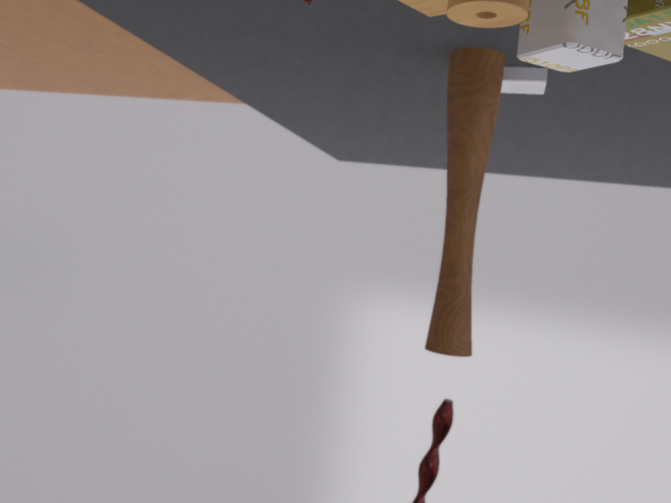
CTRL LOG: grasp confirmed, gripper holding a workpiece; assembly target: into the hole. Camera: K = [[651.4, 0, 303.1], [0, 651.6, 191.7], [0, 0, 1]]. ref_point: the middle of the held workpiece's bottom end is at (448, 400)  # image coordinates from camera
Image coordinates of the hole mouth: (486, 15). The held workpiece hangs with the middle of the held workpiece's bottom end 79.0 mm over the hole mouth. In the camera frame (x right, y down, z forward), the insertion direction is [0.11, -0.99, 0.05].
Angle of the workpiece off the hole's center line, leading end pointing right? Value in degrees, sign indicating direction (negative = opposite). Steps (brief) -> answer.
Leading end at (448, 400)
20 mm back along its center line: (420, 498)
If it were straight, that would be at (438, 501)
The difference has a component of 18.6 px left
At about 5.2 px/mm, that's 18.6 / 5.2 = 3.6 mm
Its back end leans asin(3.6 / 20) = 10° that way, so its leading end points right
=> +10
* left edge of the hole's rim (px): (475, 14)
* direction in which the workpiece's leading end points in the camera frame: [0.30, -0.95, 0.07]
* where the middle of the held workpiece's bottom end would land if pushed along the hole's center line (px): (486, 15)
